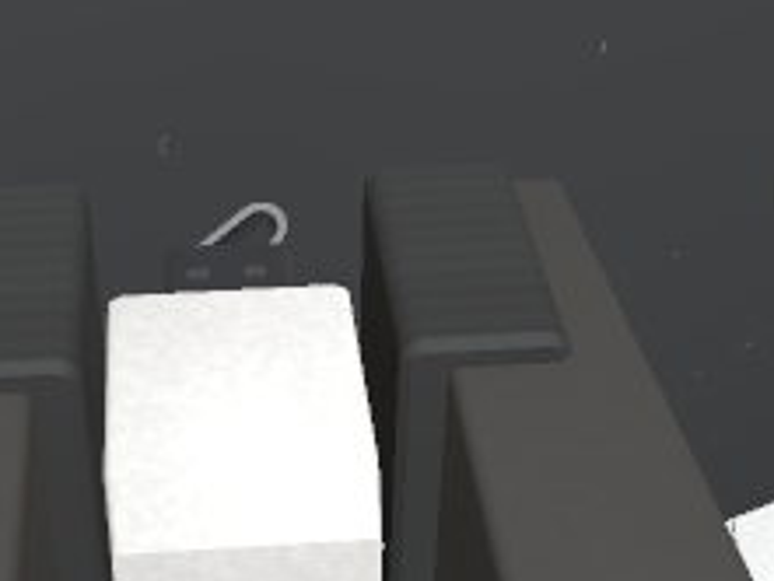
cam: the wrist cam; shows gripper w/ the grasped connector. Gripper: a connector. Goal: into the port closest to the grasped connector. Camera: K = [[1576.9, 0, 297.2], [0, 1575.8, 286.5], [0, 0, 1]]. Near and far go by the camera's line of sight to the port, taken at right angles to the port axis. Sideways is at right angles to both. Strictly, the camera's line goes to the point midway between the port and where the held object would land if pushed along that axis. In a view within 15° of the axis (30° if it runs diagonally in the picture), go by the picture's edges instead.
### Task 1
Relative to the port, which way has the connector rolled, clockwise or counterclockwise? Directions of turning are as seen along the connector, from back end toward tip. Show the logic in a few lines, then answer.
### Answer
Across its tip, its midline runs from [162, 261] to [286, 254]
Matched to the port, that would run from [175, 288] to [275, 226]
So it's rolled about 34° clockwise
=> Clockwise
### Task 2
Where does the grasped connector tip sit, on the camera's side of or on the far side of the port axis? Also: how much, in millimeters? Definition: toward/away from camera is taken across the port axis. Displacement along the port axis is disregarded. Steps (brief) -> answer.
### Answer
Tip at [224, 257], port at [226, 254]
Gap along the axis ≈ 4.5 mm
Pushed straight in, it lands at [209, 228]
Its miss has a component of 31.0 px towards the camera
Scale that way ≈ 12.61 px/mm
Offset = 31.0 / 12.61 = 2.5 mm
=> Camera's side, 2.5 mm
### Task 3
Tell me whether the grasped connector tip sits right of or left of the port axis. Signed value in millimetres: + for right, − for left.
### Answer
-0.2
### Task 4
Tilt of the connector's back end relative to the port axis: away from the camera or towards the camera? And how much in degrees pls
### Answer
Away, 3°
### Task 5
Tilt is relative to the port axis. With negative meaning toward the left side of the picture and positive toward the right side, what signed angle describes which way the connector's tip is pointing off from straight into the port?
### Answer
+13°
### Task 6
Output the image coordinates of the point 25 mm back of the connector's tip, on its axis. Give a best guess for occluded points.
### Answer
[245, 531]
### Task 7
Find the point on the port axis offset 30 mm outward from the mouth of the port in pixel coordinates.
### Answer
[357, 510]
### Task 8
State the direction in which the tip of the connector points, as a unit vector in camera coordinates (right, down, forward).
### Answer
[-0.08, -0.60, 0.80]
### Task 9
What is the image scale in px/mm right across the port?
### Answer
14.5
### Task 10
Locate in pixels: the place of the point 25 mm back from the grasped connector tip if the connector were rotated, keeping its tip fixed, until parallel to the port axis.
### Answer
[335, 473]
